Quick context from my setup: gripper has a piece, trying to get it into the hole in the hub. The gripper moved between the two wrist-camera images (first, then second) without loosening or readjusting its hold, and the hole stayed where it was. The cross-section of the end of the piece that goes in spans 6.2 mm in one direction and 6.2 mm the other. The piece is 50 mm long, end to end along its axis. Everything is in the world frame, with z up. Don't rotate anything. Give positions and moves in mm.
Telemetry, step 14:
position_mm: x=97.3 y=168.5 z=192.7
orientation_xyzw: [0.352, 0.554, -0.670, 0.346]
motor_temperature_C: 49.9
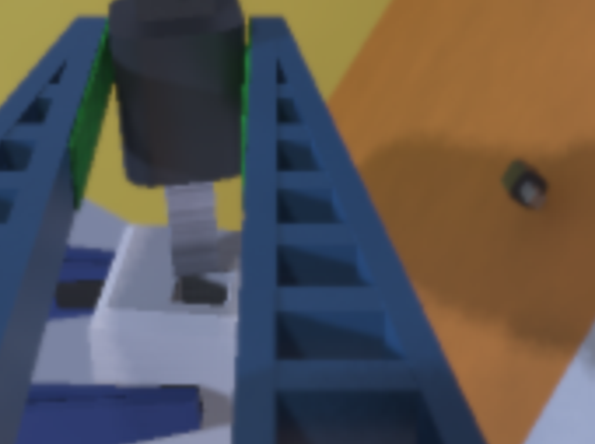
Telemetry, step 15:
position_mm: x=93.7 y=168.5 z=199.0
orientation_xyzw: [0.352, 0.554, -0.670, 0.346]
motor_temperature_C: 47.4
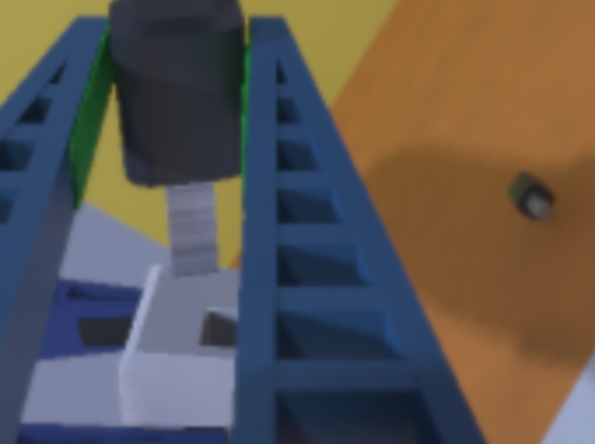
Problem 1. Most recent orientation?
[0.352, 0.554, -0.670, 0.346]
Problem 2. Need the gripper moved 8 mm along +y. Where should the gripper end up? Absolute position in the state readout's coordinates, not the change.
x=93.7 y=176.5 z=199.0
